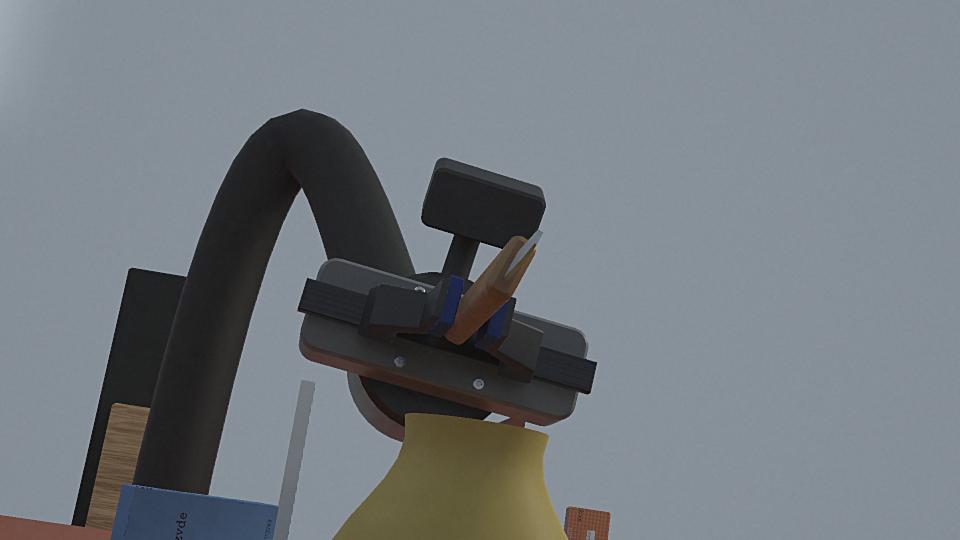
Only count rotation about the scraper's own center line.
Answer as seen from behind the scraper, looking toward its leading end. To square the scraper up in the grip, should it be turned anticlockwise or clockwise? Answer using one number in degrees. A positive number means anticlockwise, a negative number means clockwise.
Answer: -14
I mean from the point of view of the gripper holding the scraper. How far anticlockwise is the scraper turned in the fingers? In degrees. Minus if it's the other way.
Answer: 14
